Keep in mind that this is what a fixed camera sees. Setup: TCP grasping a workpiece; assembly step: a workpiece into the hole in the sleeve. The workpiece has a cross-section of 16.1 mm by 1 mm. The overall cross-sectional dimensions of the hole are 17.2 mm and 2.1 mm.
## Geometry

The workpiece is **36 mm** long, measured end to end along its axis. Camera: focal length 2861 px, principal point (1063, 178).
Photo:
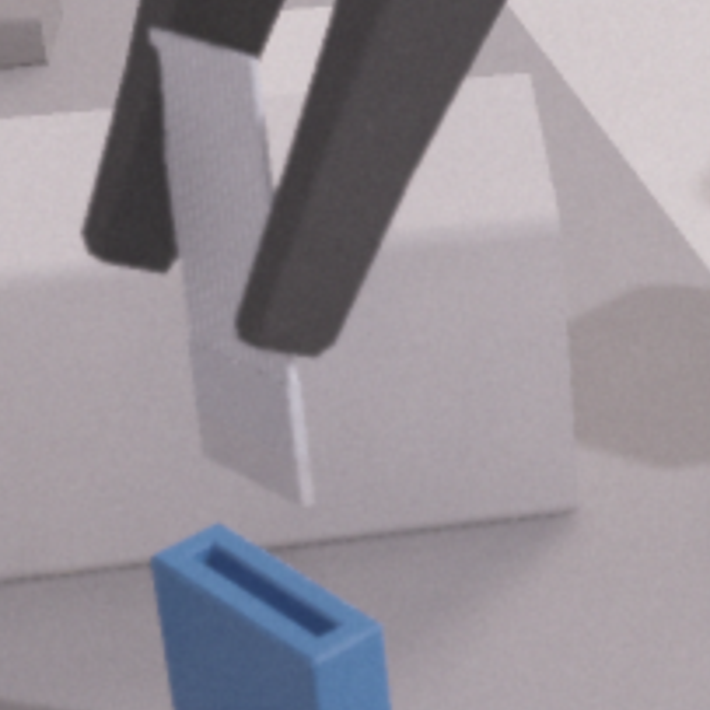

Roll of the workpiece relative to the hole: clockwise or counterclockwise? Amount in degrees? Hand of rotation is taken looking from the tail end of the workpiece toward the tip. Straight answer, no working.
Clockwise, 6.2 degrees

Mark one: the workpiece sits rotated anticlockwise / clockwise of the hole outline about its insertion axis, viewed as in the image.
clockwise

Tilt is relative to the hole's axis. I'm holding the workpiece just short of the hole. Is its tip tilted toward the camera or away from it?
Toward the camera.

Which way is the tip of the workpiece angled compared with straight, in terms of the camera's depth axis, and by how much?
Toward the camera, 11.7°

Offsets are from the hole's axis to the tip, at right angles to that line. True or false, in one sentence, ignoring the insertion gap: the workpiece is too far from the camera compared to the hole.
False, it is not too far from the camera.

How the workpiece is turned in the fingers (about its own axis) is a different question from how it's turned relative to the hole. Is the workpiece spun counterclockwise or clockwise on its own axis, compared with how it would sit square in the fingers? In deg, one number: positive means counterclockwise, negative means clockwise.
-6.8
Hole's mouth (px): (263, 588)
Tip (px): (257, 479)
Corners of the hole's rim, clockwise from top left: (190, 553), (211, 542), (339, 624), (318, 635)
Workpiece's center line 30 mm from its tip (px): (211, 115)
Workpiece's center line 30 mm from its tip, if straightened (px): (213, 142)
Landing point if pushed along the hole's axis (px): (273, 599)
